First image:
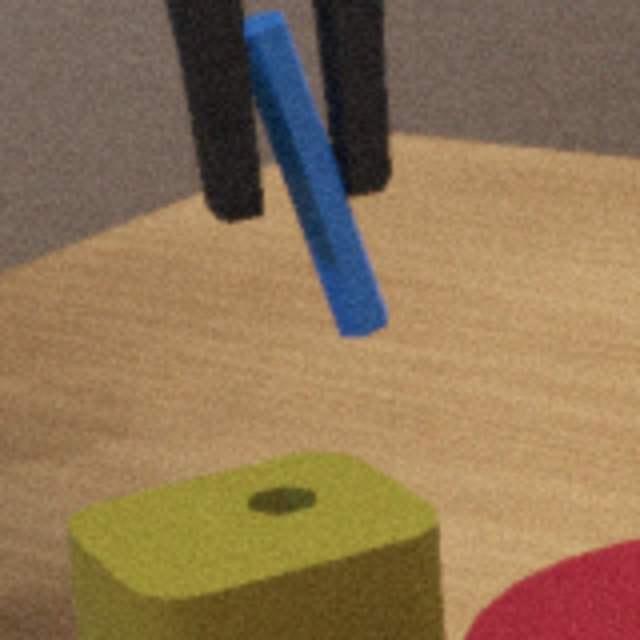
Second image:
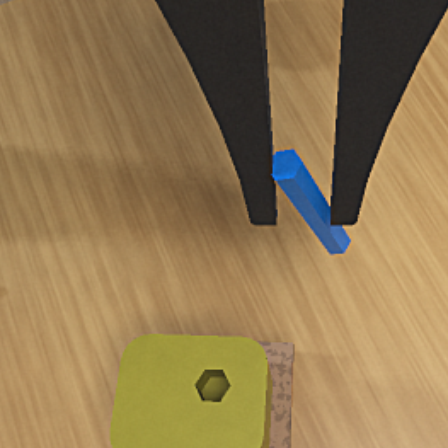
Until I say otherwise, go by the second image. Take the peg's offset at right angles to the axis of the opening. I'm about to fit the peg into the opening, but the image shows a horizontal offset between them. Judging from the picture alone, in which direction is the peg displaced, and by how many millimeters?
Right, 34 mm.
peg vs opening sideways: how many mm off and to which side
34 mm, right
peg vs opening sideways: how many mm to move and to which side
34 mm, left
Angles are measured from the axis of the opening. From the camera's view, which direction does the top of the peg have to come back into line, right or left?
Right
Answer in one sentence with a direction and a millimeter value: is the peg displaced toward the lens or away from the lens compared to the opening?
It is displaced 29 mm away from the lens.
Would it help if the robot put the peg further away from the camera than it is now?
No
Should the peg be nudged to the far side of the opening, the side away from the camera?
No
